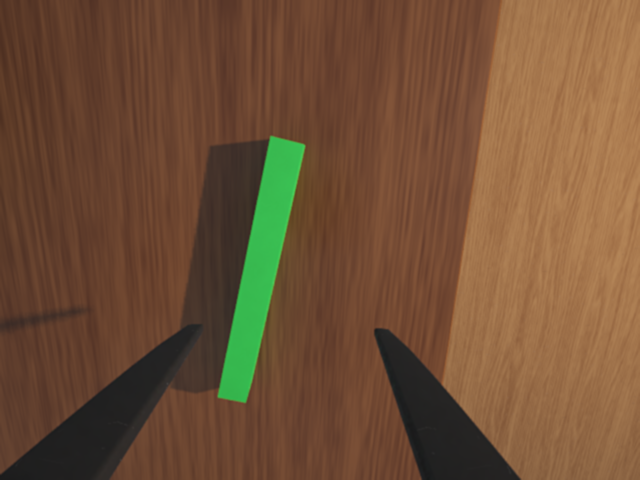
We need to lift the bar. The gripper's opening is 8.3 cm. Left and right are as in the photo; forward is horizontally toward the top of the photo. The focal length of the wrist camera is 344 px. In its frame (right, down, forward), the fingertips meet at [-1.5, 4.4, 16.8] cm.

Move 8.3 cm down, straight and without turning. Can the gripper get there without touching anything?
Yes
